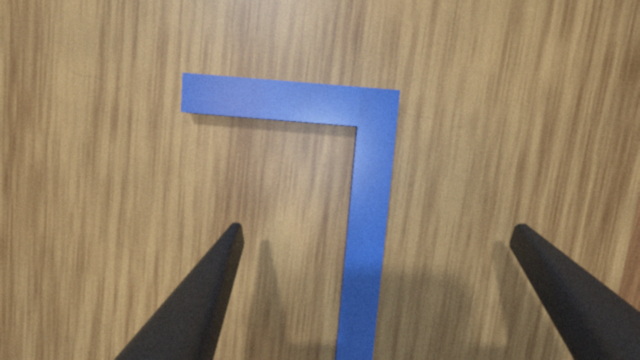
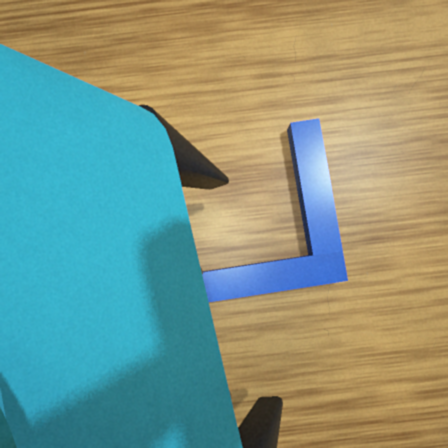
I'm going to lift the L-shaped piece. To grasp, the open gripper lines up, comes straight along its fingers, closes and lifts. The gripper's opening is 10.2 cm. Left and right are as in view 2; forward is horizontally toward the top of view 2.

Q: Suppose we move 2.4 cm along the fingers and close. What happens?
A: It's held firmly, and lifts cleanly.
